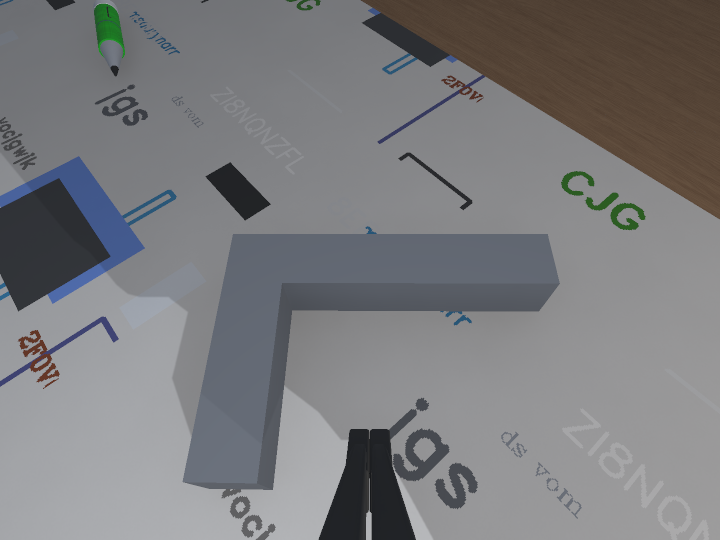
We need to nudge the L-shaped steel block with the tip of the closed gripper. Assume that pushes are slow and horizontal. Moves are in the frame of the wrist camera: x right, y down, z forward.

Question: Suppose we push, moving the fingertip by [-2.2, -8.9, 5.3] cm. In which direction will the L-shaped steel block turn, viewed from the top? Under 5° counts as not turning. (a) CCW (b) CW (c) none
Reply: c
